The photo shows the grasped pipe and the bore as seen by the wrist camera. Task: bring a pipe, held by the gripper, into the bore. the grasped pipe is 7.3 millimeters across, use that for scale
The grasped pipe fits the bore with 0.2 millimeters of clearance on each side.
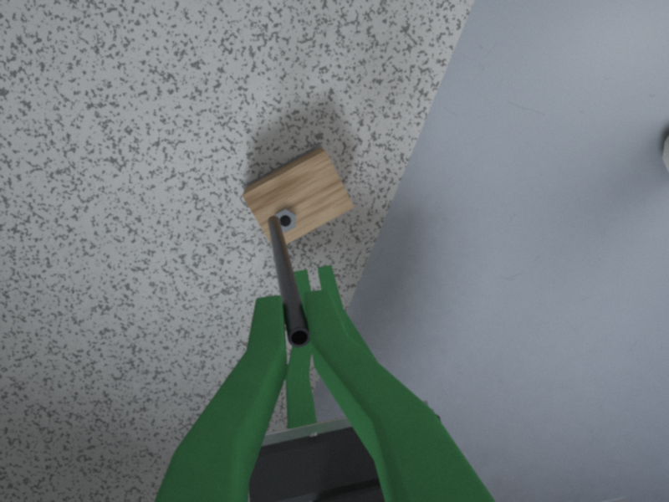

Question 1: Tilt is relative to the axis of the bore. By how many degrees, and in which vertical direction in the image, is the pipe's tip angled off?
4° up
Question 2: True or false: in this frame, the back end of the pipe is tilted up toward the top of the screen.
False
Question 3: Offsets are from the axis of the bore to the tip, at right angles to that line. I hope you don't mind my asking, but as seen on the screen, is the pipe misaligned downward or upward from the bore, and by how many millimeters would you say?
Upward, 5.1 mm
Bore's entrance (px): (285, 220)
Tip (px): (273, 221)
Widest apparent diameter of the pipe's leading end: 12 px
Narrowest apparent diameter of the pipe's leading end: 12 px
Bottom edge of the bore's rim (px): (285, 226)
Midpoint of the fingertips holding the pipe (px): (294, 306)
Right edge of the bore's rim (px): (291, 220)
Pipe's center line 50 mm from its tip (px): (279, 249)
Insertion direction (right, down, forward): [-0.14, -0.27, 0.95]
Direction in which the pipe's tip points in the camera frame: [-0.19, -0.33, 0.92]
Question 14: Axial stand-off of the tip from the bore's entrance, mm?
Unclear when looking along the axis: probably 9 to 39 mm. A look from the side would settle it.
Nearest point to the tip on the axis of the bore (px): (286, 229)
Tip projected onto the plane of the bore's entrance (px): (273, 213)
